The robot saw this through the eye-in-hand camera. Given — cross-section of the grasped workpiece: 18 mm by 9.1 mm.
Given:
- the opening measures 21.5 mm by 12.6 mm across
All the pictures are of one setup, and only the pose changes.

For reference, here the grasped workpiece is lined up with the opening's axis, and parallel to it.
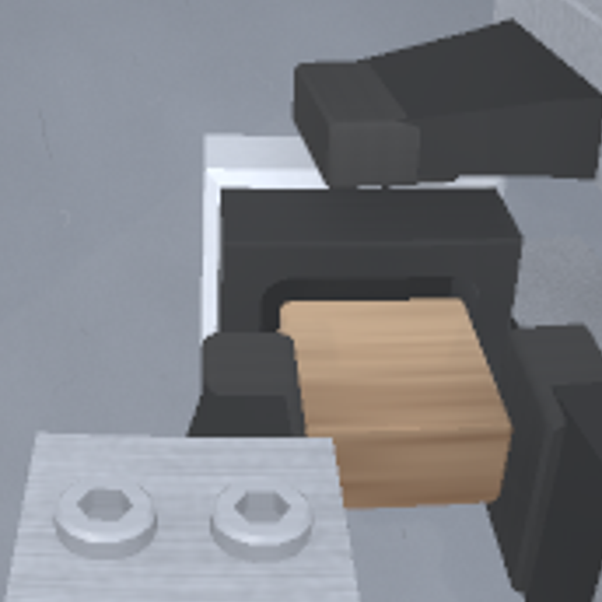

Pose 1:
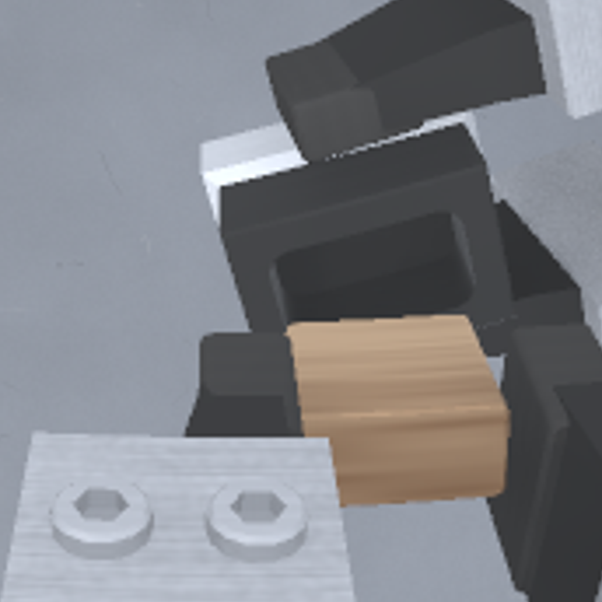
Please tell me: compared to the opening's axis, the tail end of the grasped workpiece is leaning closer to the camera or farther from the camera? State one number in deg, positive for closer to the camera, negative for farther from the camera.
10
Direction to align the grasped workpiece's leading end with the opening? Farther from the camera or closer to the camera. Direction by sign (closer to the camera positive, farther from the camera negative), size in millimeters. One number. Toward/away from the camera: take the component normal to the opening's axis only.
1
